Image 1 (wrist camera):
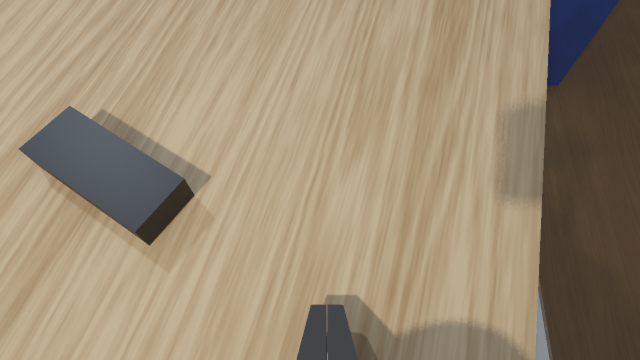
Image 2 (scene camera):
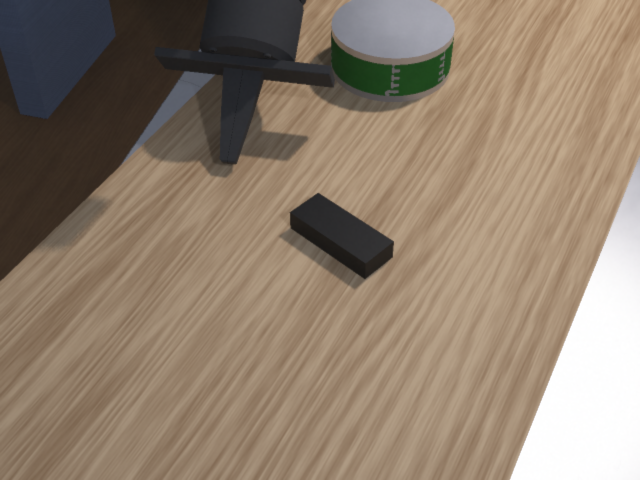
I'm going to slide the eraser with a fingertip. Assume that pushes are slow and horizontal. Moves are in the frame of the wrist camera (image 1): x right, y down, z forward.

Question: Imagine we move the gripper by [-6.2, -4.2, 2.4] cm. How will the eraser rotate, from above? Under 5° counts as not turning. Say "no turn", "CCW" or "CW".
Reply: CCW
